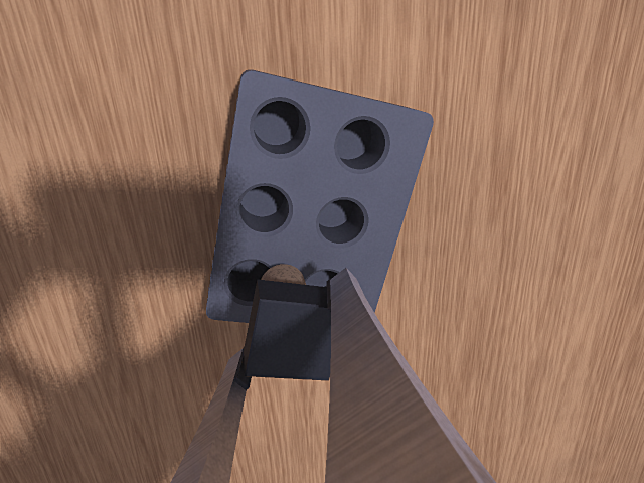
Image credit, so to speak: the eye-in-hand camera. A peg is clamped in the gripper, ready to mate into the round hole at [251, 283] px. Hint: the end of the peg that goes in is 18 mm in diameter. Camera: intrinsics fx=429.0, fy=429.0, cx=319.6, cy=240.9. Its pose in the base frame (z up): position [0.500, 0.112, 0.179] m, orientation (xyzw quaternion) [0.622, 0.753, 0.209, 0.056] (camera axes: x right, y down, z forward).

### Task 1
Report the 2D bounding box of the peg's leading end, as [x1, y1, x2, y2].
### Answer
[264, 266, 298, 297]

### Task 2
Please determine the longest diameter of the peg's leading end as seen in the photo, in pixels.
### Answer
34 px

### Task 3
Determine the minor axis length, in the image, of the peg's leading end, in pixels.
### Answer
30 px

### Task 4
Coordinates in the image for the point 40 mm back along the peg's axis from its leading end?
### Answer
[295, 338]

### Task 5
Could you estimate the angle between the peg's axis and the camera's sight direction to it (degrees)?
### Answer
28°

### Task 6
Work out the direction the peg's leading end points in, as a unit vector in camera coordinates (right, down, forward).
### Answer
[-0.19, -0.37, 0.91]

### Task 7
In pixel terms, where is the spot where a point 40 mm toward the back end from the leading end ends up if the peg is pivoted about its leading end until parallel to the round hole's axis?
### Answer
[293, 340]

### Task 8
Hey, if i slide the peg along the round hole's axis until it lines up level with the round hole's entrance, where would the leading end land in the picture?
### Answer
[281, 278]

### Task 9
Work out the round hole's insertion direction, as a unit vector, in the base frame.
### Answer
[0.00, 0.00, -1.00]

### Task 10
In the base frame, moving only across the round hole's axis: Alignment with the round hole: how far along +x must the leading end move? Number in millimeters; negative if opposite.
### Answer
4

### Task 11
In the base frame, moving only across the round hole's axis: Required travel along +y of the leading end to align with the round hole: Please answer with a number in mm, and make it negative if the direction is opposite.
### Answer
-12

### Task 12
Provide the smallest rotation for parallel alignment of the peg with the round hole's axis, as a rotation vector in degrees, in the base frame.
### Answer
[1, 1, 0]
